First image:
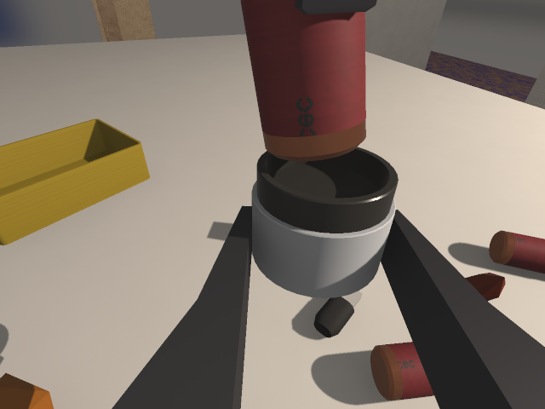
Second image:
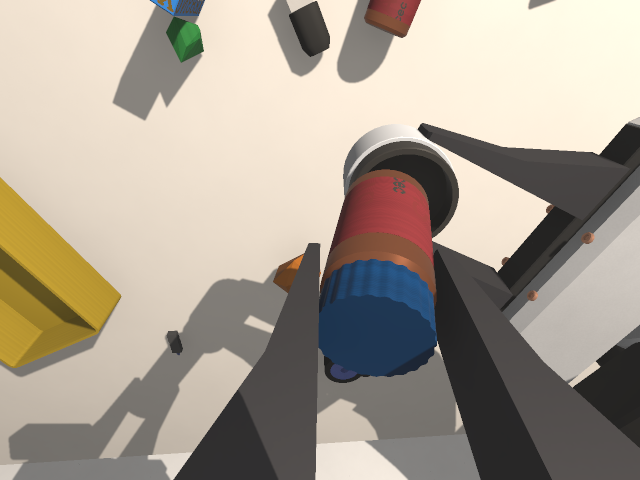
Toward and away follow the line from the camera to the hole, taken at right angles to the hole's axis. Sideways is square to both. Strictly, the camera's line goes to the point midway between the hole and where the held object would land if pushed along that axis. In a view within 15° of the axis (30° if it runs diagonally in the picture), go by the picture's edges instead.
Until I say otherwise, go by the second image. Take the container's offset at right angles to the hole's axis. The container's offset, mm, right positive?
-6.6 mm
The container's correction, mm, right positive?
6.6 mm
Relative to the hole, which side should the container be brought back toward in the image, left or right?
Right
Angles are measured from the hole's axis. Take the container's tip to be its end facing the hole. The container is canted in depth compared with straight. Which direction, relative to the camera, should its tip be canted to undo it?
Away from the camera
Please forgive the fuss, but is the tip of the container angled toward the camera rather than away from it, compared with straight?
Yes
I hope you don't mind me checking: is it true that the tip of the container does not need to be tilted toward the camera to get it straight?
Yes
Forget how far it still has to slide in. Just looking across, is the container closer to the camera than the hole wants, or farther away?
closer
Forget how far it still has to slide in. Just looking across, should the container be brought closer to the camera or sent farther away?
farther away
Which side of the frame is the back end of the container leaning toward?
Left
